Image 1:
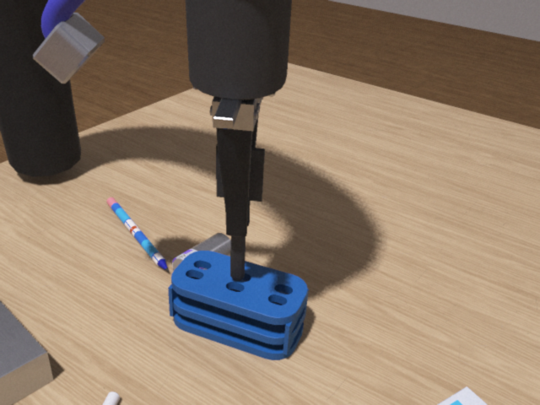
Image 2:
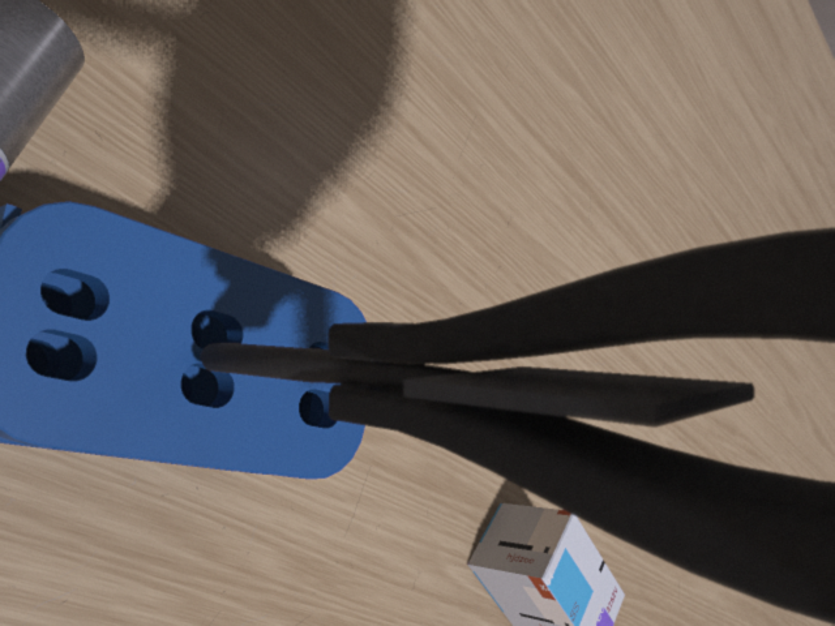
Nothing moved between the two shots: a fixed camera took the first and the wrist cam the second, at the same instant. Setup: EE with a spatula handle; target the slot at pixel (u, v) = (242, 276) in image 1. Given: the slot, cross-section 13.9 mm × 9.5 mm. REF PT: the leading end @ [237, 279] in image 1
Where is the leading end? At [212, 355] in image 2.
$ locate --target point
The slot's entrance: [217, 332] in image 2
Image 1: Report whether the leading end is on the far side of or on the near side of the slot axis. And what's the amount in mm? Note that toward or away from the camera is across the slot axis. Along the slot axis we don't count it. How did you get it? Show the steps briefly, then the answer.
Image 1: leading end at [237, 279], slot at [242, 276]
Image 2: leading end at [212, 355], slot at [217, 332]
Let g be the gap along the axis, d the offset away from image 1's camera, and s the offset to the right in image 1
s ≈ -3.6 mm
In image 1 it looks -1.7 mm out along the axis: 0.77 g + 0.64 d = -1.7
In image 2 it looks 5.2 mm across the axis (down is positive): -1.0 d - 0.06 s = 5.2
Solving: g = 1.9 mm, d = -5.0 mm
So: near side, 5.0 mm
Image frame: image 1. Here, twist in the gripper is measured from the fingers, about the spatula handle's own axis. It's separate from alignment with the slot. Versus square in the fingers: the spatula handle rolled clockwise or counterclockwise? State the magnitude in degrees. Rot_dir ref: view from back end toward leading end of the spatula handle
0°
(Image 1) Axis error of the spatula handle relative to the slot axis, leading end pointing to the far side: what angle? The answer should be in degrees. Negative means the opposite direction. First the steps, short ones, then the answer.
If it were straight, the spatula handle would be seen about 50° from end-on
It's seen about 45° from end-on
Its back end leans 50 - 45 = 5° to the near side, so its leading end points to the far side
So: 5
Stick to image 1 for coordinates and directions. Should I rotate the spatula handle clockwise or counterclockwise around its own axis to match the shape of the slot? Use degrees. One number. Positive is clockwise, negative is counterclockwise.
15
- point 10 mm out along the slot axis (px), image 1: [242, 266]
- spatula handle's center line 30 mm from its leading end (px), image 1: [237, 248]
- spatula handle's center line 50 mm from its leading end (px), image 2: [362, 370]
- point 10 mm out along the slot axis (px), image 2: [241, 329]
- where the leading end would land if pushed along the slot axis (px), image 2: [208, 356]
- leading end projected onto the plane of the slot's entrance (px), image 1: [237, 281]
